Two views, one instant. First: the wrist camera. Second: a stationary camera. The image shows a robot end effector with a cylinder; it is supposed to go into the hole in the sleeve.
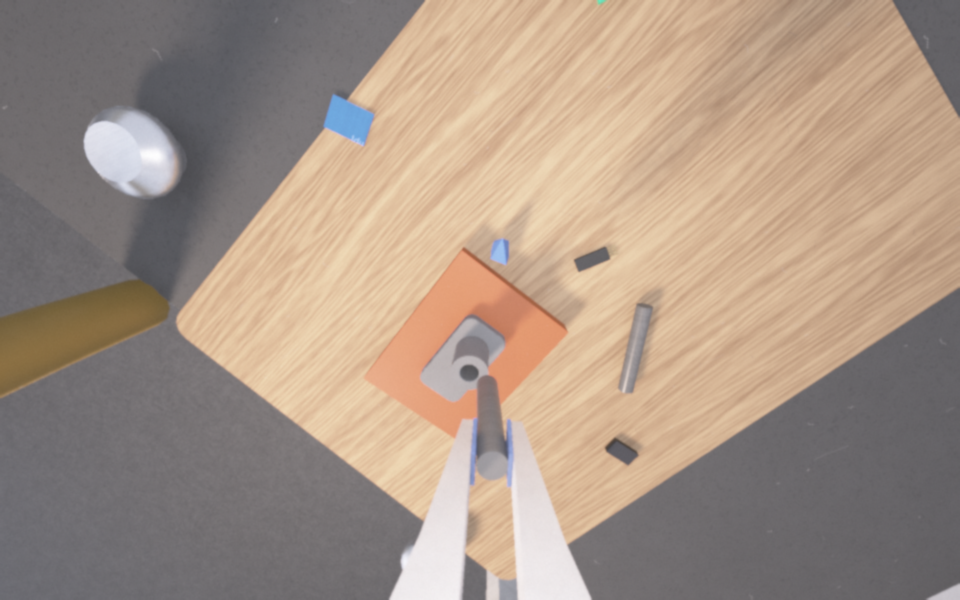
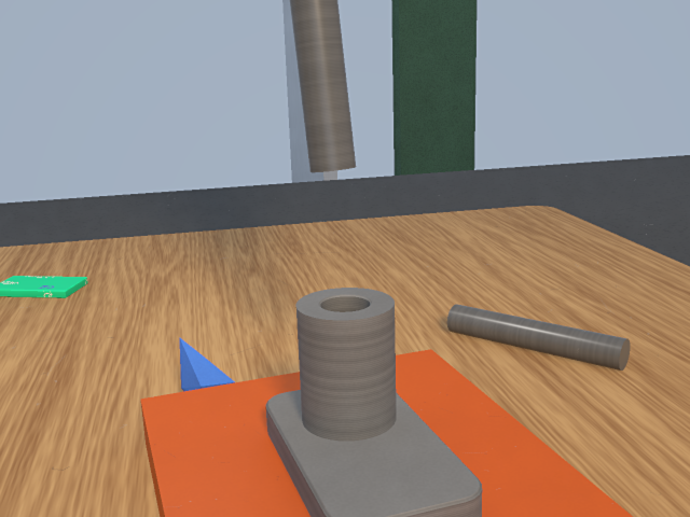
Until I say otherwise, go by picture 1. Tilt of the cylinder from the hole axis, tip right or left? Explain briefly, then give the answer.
Tip at (487, 385)
50 mm back along its center line: (489, 427)
If it were straight, that would be at (485, 438)
The difference has a component of 3.2 px right
At about 2.01 px/mm, that's 3.2 / 2.01 = 1.6 mm
Its tail end leans asin(1.6 / 50) = 2° that way, so its tip points left
Answer: Left
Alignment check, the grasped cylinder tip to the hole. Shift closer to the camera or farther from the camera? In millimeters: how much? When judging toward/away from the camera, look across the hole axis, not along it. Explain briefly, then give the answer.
Picture 1: tip at (487, 385), hole at (469, 373)
Picture 2: tip at (333, 169), hole at (345, 302)
Let g be the gap along the axis, d the offset away from picture 1's camera, and s the offset to the right in picture 1
s ≈ 12.6 mm
In picture 1 it looks 6.0 mm out along the axis: 0.49 g + 0.87 d - 0.04 s = 6.0
In picture 2 it looks 39.0 mm out along the axis: 0.94 g - 0.2 d + 0.26 s = 39.0
Solving: g = 35.4 mm, d = -12.4 mm
Answer: 12.4 mm farther
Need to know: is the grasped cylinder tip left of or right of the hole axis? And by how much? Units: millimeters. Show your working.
Tip at (487, 385), hole at (469, 373)
Gap along the axis ≈ 35.1 mm
Pushed straight in, it lands at (487, 359)
Its miss has a component of 17.4 px right
Scale that way ≈ 1.39 px/mm
Offset = 17.4 / 1.39 = 12.5 mm
Answer: 12.5 mm right
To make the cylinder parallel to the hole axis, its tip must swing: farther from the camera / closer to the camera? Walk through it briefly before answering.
If it were straight, the cylinder would be seen about 31° from end-on
It's seen about 24° from end-on
Its tail end leans 31 - 24 = 7° closer to the camera, so its tip points farther from the camera
Answer: Closer
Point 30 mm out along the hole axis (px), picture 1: (466, 396)
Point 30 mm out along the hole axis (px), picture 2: (341, 198)
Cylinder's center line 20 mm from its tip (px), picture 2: (325, 100)
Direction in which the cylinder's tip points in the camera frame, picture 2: [0.11, 0.98, 0.18]
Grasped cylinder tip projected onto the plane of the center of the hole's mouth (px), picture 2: (337, 284)
